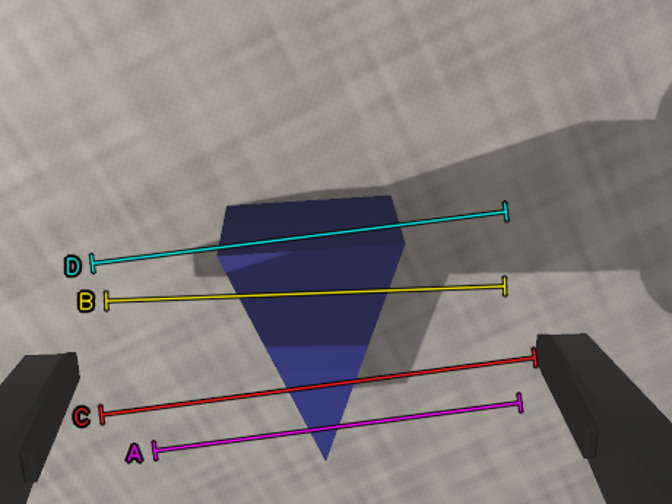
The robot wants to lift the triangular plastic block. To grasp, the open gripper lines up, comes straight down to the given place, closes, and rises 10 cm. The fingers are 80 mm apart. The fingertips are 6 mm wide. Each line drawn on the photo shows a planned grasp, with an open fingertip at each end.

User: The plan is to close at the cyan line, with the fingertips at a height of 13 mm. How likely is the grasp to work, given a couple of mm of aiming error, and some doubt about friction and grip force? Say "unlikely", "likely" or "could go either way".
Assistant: likely
